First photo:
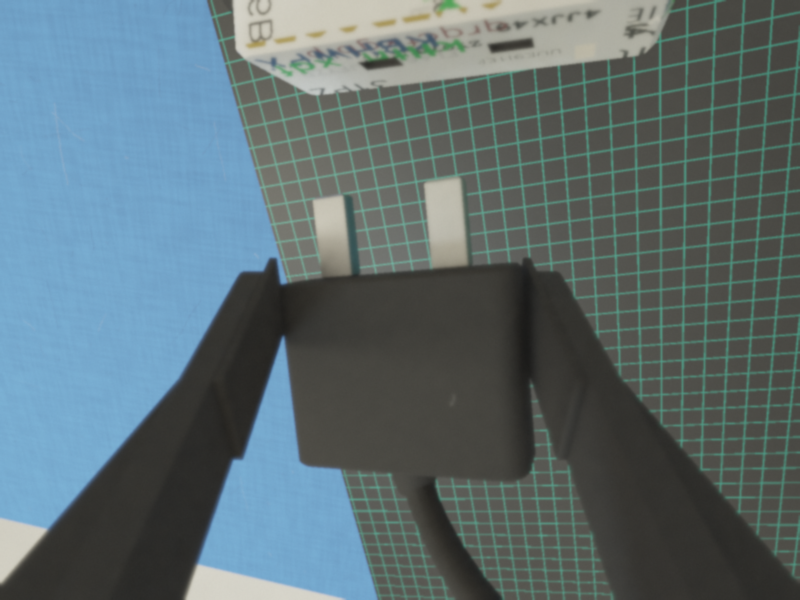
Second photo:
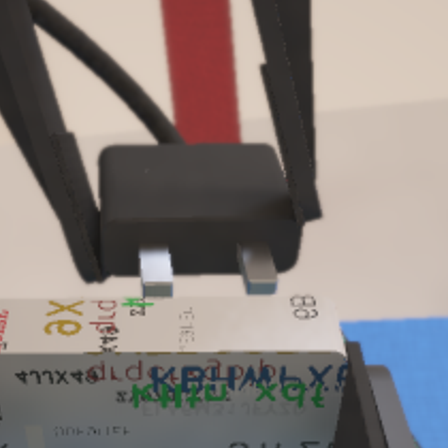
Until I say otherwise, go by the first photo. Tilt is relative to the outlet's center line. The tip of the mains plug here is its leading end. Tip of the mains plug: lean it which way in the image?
Right
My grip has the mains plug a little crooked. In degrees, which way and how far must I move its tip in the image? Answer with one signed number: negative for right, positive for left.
-4°
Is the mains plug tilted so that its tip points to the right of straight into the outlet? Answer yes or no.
no
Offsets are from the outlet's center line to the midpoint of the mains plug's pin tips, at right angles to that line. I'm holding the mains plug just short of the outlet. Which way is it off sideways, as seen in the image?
Left.
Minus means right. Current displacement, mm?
10 mm
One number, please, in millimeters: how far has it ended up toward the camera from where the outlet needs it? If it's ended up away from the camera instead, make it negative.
-5 mm
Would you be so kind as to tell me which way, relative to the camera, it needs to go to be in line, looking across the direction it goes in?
Toward the camera
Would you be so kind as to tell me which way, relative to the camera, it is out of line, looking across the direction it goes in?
Away from the camera
